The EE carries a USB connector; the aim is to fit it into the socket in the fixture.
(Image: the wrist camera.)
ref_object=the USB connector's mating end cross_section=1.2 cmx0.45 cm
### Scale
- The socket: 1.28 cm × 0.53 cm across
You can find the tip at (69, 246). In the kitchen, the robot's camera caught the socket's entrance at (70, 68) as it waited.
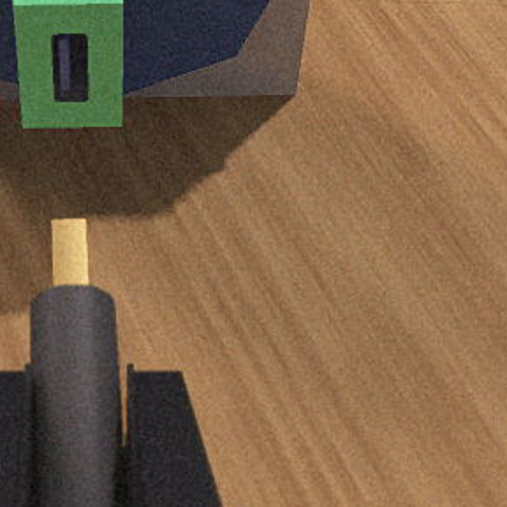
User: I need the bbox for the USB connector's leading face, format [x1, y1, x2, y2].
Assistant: [51, 217, 86, 274]
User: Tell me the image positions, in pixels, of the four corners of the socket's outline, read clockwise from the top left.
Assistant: (50, 34), (87, 33), (89, 101), (54, 102)
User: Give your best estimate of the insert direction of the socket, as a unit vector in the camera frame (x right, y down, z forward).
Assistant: [-0.01, -0.78, 0.62]
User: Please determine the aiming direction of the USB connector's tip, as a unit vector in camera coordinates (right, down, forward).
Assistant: [-0.04, -0.84, 0.54]
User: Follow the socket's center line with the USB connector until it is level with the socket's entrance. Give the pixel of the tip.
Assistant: (70, 67)
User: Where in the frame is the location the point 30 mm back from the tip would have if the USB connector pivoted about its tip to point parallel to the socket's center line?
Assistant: (68, 441)
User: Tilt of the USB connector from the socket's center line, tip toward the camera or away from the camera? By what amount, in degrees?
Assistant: Toward, 6°
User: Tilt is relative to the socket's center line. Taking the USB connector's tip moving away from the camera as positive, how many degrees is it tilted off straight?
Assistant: -6°
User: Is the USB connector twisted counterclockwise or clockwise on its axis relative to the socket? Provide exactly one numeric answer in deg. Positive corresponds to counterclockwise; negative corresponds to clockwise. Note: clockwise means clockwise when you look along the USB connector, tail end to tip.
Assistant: -1
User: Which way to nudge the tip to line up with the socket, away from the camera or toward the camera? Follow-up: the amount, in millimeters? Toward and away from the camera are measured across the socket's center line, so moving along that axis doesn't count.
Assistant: Away, 0.3 mm
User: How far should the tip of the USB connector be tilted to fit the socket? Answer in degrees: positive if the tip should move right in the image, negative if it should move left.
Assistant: +2°
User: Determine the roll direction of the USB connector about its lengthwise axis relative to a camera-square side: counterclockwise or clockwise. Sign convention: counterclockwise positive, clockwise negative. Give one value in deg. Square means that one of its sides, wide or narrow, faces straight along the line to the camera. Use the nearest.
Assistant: -1
